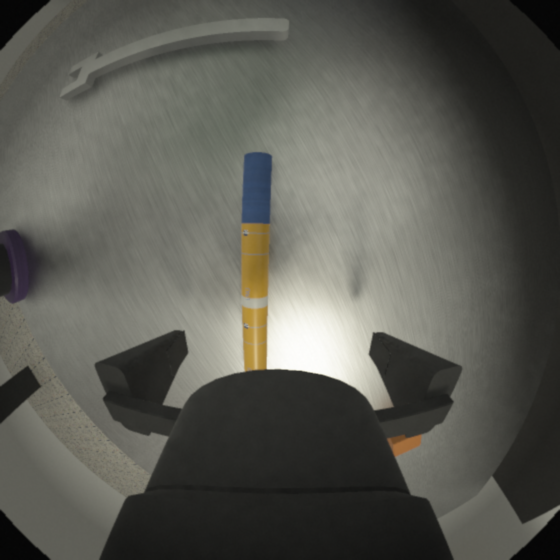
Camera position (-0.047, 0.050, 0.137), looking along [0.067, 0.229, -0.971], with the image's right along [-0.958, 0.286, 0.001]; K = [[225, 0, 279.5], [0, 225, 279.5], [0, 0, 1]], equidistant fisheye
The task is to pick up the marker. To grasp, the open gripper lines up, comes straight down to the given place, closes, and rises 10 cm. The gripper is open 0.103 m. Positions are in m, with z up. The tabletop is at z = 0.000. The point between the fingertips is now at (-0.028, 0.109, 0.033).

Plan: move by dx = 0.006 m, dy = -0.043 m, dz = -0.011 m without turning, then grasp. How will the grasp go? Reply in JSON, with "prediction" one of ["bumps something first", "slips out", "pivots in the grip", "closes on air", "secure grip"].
{"prediction": "closes on air"}

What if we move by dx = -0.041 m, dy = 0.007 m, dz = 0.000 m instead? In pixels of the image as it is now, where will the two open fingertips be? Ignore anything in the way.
(258, 337) and (429, 330)
